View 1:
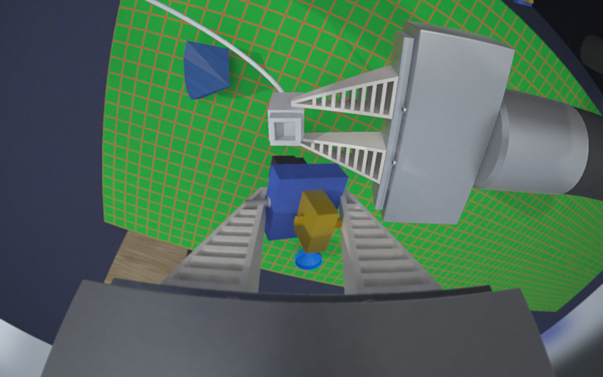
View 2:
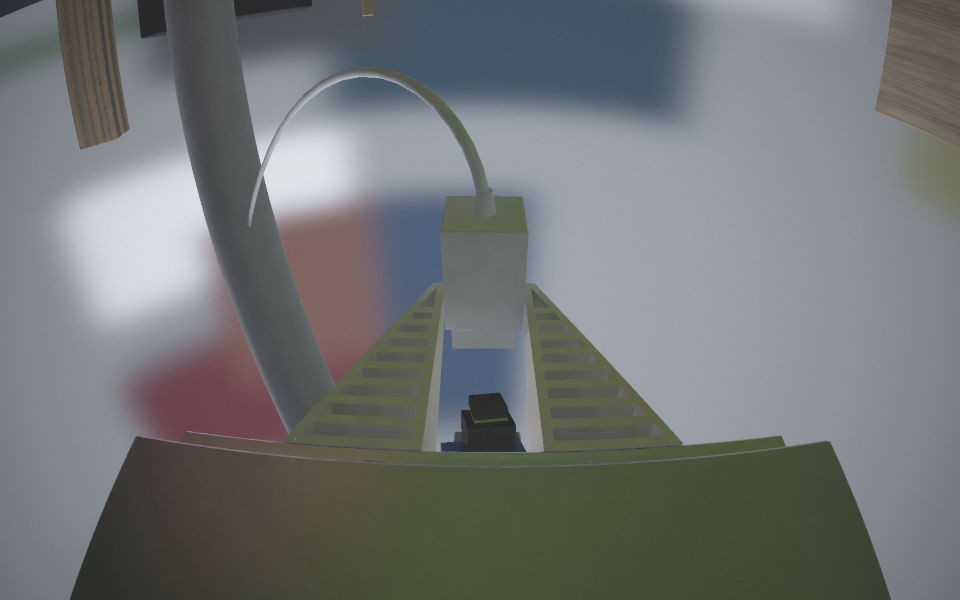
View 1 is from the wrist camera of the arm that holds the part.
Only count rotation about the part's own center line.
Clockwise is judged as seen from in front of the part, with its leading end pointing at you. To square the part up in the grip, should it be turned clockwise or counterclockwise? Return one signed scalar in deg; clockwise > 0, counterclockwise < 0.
11.8

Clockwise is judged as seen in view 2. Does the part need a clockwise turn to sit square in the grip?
Yes

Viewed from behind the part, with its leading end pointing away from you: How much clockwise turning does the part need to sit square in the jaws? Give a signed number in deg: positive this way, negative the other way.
-11.8

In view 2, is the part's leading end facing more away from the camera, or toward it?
Toward
